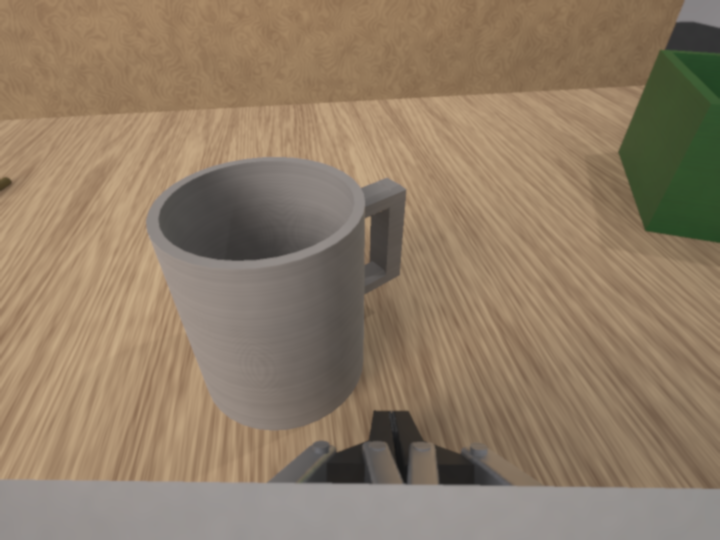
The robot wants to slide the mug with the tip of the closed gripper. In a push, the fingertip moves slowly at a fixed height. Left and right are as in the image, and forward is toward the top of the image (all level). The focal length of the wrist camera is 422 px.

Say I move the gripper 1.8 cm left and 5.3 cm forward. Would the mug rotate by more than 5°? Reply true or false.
true
